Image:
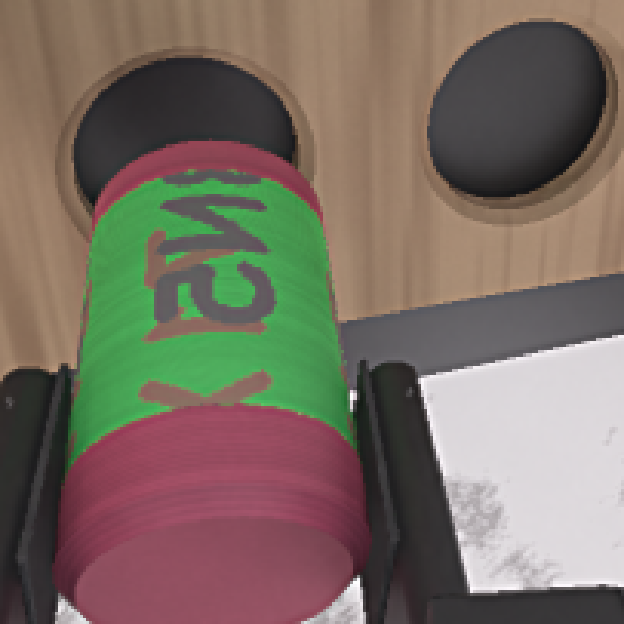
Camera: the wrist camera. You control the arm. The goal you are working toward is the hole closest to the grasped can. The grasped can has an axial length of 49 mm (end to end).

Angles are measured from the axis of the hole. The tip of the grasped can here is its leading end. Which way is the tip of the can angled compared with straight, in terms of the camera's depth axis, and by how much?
Toward the camera, 14°
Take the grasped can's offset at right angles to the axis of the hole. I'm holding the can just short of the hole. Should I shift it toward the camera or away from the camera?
I should shift it toward the camera.
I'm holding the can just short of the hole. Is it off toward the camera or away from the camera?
It's off away from the camera.
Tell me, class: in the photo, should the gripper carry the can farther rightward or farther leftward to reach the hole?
It should carry it farther leftward.
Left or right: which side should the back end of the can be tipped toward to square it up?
Right
